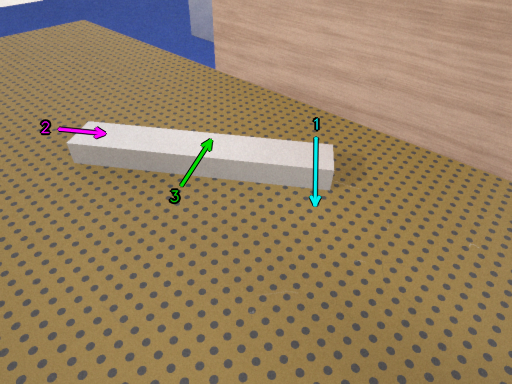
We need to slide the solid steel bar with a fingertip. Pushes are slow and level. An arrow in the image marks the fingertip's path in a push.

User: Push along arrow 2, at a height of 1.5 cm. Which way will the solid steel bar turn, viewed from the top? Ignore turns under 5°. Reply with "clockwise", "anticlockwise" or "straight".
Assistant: straight

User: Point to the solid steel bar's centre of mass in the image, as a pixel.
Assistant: (202, 153)
